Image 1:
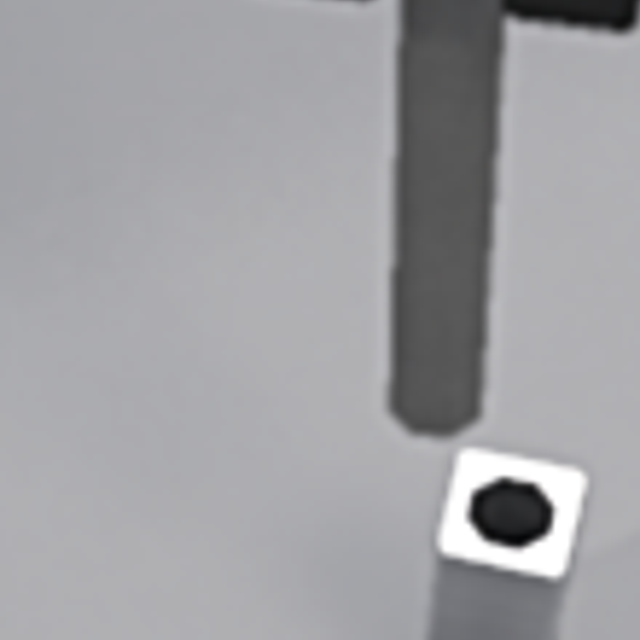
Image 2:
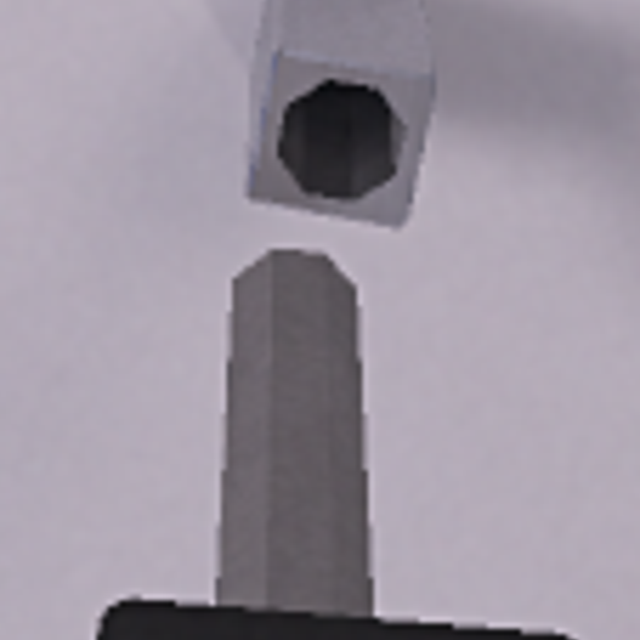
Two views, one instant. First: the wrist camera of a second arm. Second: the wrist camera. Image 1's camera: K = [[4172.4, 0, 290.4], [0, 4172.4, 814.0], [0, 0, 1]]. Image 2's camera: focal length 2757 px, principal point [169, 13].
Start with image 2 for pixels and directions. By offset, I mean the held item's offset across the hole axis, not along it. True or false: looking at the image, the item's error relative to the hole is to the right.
False
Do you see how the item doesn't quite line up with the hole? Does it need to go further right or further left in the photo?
It needs to go further right.
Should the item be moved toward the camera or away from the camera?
toward the camera
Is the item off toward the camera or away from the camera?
away from the camera
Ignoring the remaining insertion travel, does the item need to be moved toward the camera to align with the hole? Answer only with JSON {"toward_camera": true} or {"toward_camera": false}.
{"toward_camera": true}
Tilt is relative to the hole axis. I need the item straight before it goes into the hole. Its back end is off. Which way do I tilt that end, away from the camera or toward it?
Toward the camera.
